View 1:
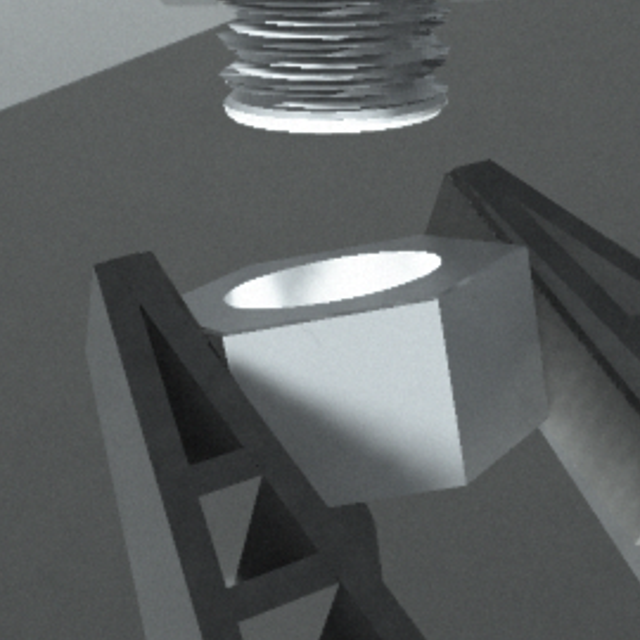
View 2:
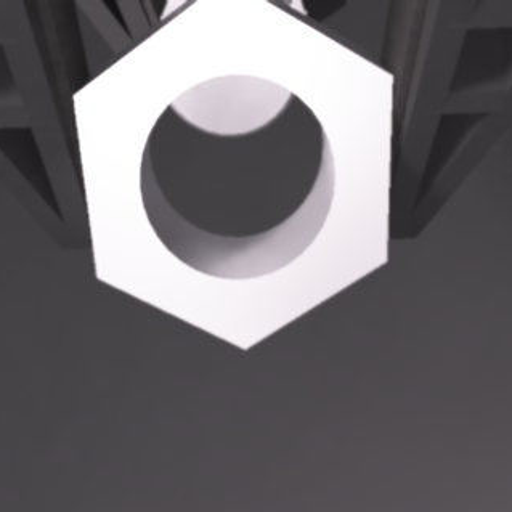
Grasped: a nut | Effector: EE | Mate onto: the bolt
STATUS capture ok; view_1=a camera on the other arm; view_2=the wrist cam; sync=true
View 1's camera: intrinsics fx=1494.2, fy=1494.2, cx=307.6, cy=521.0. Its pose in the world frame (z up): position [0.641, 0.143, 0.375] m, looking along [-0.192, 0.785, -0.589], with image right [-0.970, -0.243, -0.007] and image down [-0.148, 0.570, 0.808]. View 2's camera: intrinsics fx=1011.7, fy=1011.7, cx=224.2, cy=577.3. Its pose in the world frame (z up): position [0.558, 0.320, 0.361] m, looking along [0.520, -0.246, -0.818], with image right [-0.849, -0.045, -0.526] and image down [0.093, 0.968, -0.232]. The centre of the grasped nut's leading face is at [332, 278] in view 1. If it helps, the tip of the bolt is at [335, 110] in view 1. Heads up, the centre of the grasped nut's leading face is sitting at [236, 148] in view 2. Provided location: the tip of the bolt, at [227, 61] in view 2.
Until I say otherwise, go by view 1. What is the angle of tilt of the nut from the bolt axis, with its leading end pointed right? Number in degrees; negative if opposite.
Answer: -9
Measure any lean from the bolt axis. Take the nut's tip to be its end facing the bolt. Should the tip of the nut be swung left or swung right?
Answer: It should be swung right.
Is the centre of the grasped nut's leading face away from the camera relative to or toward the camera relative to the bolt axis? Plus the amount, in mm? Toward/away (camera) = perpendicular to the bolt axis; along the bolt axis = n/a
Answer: Away, 5 mm
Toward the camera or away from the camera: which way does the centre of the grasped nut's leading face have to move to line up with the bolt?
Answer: Toward
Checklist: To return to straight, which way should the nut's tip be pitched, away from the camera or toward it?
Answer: The tip should be pitched 6° toward the camera.
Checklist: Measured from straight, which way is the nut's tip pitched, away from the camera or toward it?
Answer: The tip is pitched 6° away from the camera.
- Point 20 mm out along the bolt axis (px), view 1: [338, 331]
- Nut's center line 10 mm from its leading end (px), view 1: [350, 379]
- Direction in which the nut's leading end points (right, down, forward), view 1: [-0.18, -0.93, -0.33]
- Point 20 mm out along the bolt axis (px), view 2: [213, 119]
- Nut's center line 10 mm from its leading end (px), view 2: [236, 167]
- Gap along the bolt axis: 17 mm
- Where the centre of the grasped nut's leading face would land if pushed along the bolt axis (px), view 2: [245, 100]
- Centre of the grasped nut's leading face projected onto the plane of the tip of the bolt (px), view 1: [329, 99]
